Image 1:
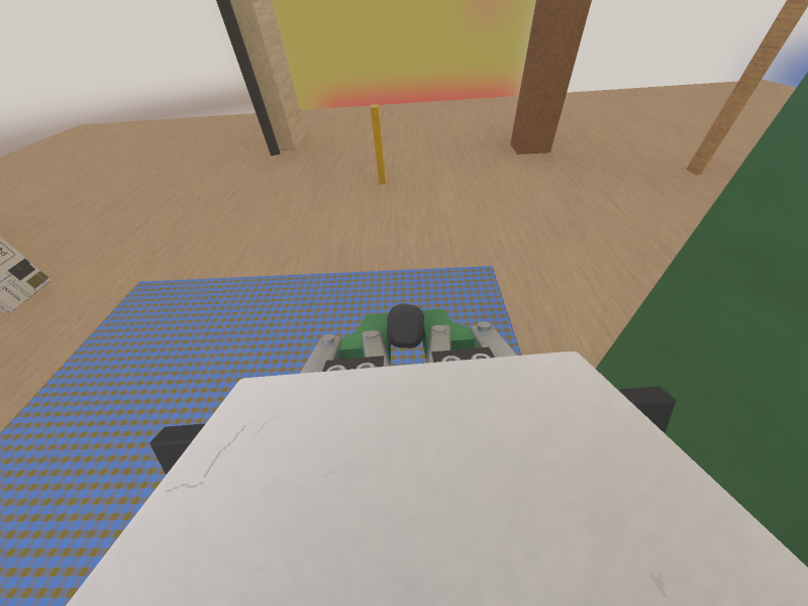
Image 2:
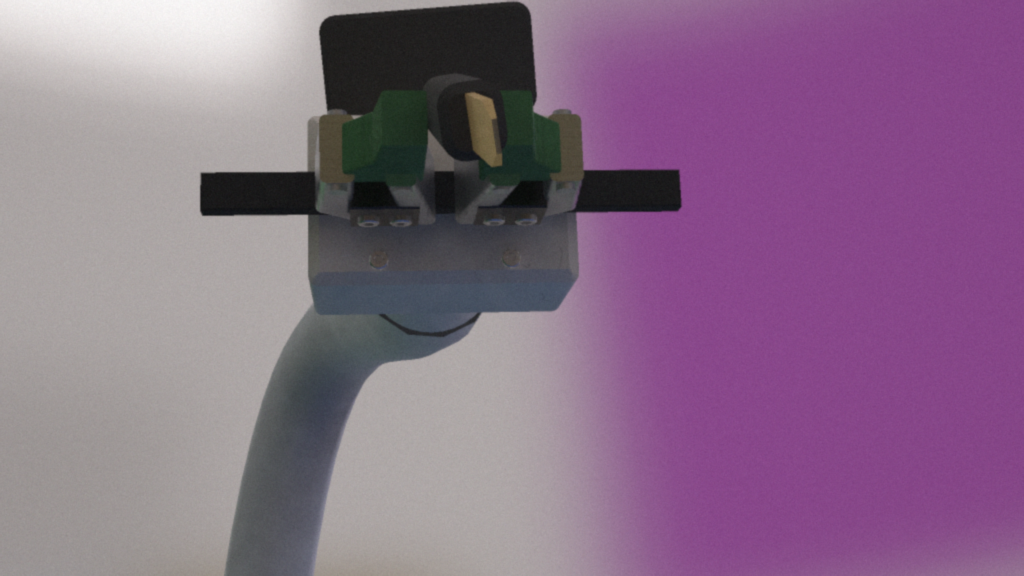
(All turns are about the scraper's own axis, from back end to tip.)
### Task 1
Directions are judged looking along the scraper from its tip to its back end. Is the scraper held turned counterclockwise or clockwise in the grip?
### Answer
Counterclockwise
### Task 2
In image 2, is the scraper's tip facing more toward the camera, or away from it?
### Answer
Toward
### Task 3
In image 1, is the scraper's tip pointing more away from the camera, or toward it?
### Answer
Away
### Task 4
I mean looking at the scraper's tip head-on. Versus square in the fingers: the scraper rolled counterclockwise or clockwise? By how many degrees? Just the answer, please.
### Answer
Counterclockwise, 8.4°
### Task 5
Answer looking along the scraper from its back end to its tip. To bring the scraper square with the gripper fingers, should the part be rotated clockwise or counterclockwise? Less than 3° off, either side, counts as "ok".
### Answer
Counterclockwise
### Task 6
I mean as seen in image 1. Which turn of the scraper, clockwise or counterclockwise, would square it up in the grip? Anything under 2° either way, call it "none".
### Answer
Counterclockwise
